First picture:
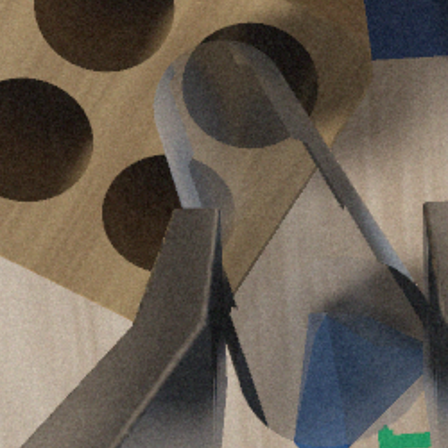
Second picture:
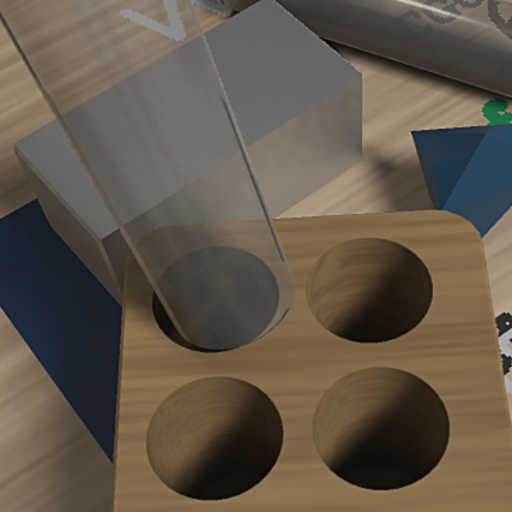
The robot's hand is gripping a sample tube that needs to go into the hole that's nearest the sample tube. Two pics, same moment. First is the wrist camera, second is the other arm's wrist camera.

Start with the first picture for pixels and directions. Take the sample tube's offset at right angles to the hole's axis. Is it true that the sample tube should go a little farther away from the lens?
No
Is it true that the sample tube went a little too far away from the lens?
Yes
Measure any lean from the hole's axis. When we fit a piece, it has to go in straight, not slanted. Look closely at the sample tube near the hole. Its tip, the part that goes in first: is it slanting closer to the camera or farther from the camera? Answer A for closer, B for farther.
B
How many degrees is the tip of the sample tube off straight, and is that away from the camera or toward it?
6°, away from the camera
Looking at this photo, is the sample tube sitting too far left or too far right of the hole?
It's sitting too far left.
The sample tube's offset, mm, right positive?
-5 mm
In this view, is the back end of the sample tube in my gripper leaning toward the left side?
No
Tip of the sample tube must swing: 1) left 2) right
2
